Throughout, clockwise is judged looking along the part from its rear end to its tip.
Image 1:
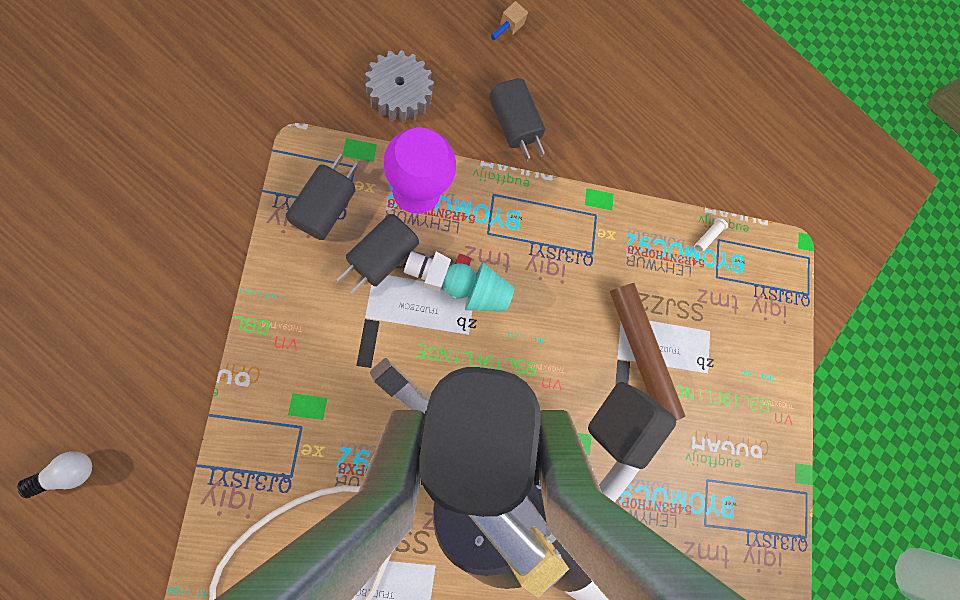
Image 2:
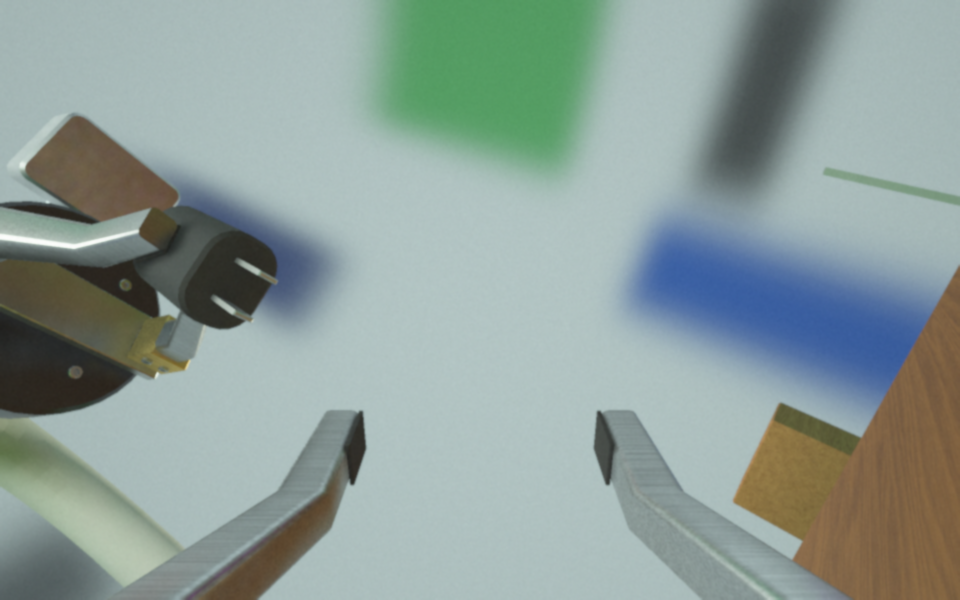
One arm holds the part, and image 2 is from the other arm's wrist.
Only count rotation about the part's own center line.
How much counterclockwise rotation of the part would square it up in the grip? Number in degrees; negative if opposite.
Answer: 7.7
